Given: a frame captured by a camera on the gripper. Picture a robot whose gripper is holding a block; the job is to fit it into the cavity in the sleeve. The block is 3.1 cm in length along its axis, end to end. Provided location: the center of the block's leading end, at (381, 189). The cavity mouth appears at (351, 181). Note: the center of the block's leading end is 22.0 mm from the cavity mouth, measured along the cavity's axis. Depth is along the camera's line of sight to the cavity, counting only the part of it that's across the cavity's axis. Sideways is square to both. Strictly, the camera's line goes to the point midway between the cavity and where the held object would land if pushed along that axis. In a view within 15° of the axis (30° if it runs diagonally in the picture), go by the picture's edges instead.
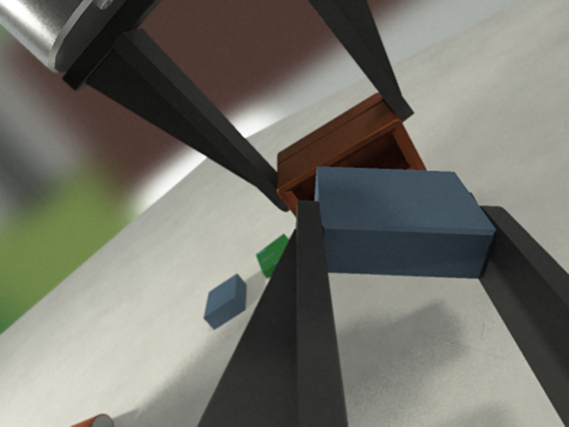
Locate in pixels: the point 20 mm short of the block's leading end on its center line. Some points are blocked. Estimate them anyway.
(394, 228)
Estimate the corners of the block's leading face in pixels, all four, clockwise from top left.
(319, 168), (449, 172), (440, 210), (316, 205)
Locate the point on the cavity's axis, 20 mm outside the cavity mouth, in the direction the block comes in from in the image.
(360, 212)
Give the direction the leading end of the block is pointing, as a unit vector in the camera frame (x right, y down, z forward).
[0.04, -0.52, 0.86]
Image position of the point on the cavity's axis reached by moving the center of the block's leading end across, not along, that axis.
(362, 215)
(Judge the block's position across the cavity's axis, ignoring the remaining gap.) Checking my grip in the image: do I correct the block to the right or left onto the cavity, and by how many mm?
Left, 7.8 mm
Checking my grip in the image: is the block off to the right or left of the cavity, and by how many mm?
Right, 7.8 mm
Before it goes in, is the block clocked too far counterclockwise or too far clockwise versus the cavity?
clockwise
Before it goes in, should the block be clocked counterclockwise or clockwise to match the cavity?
counterclockwise
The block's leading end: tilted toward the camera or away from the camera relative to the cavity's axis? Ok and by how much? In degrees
Away, 1.3°
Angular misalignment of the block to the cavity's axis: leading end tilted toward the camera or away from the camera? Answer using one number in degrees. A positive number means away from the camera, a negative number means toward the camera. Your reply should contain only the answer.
1.3
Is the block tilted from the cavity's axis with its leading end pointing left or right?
Right
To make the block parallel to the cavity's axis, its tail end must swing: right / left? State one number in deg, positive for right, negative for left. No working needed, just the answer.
2.5
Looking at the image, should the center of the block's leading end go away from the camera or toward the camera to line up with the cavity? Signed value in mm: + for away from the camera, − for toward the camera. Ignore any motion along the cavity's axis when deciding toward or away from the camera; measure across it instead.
6.1
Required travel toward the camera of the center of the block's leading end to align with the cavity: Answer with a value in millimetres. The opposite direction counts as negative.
-6.1
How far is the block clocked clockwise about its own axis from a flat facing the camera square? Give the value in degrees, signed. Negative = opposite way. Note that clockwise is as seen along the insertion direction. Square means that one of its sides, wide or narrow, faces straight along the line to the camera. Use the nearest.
24.2
